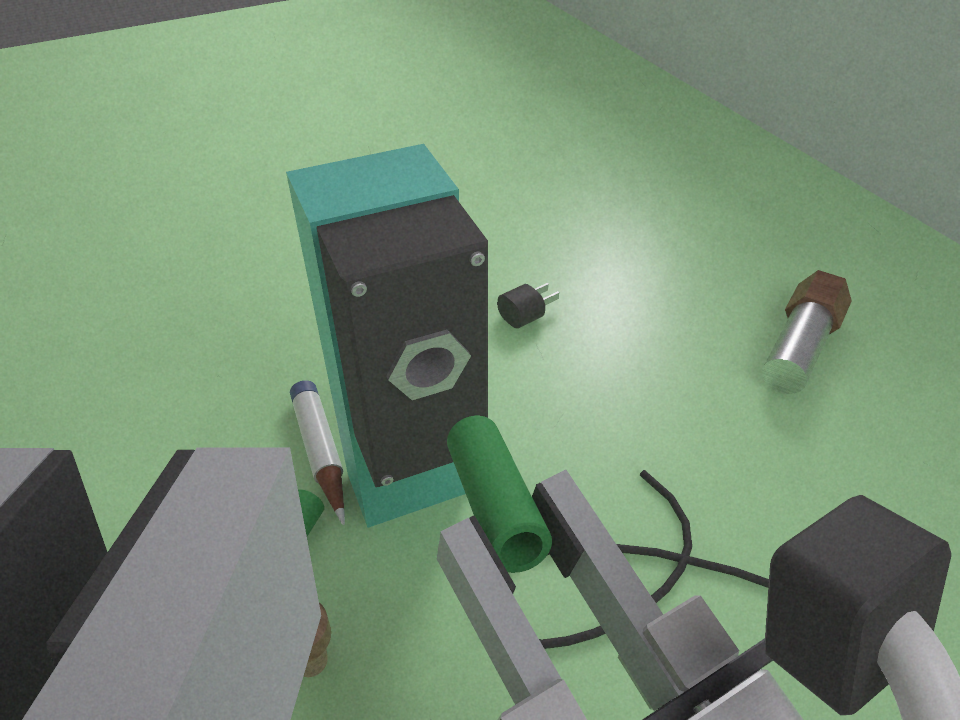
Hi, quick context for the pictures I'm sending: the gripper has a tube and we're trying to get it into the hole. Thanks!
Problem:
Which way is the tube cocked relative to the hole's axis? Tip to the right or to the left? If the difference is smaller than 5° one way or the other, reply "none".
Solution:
none
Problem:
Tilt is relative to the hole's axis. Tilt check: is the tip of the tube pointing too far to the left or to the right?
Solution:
right
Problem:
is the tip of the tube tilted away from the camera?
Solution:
yes
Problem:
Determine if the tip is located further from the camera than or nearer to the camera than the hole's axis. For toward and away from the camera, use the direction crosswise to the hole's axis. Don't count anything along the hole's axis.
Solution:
Further
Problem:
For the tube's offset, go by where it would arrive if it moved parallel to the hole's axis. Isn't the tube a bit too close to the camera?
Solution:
No
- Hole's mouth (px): x=430, y=367
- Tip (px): x=473, y=438
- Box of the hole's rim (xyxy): [405, 347, 454, 387]
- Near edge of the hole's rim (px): x=421, y=351
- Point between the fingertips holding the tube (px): x=500, y=514
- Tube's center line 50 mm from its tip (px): x=510, y=524
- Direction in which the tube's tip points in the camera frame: [-0.25, -0.47, 0.85]
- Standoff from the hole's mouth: 0.0416 m
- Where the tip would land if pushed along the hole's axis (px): x=434, y=367
